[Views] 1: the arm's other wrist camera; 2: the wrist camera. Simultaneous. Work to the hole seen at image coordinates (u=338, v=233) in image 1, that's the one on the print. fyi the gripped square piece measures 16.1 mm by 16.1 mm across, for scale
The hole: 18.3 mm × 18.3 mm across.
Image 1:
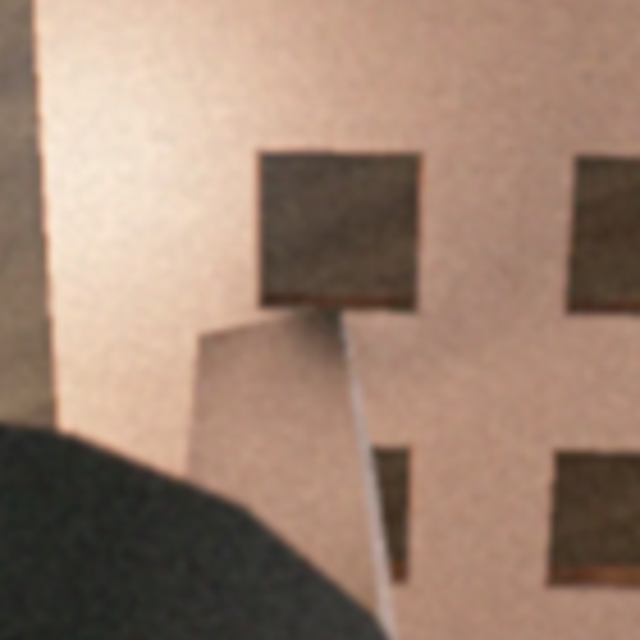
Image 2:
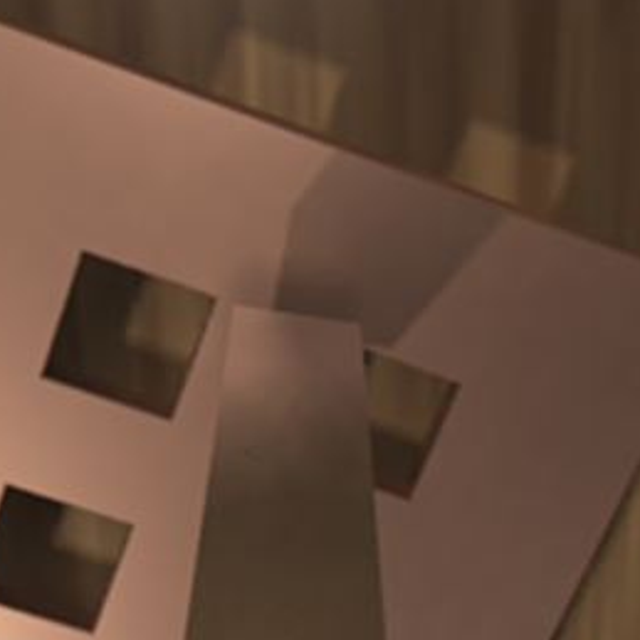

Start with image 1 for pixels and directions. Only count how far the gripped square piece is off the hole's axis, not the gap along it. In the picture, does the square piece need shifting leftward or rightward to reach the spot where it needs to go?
It needs shifting rightward.

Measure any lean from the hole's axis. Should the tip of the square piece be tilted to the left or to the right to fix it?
The tip should be tilted to the right.

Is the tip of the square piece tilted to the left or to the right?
The tip is tilted to the left.

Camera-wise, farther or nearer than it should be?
Farther

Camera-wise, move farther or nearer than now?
Nearer

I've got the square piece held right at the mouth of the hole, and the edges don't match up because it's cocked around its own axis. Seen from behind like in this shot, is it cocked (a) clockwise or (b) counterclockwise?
b

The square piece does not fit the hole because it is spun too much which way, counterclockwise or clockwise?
counterclockwise
